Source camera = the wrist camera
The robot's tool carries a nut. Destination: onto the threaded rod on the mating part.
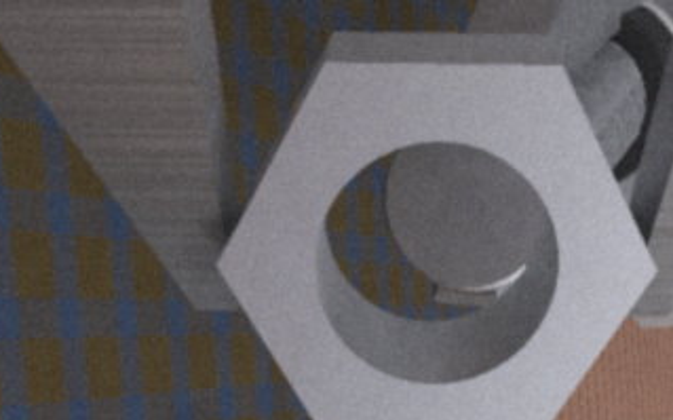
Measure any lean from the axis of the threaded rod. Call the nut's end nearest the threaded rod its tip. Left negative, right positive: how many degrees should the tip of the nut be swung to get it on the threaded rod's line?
16°
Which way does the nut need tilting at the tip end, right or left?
Right
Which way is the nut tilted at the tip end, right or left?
Left
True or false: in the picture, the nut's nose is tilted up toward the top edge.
True
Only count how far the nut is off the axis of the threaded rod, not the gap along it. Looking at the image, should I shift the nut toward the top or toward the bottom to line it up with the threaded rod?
Shift it toward the bottom of the image.
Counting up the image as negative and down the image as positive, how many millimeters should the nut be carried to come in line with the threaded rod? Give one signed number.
+3.1 mm
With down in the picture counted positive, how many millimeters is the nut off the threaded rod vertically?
-3.1 mm
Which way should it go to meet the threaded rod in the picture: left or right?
Left
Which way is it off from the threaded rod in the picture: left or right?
Right
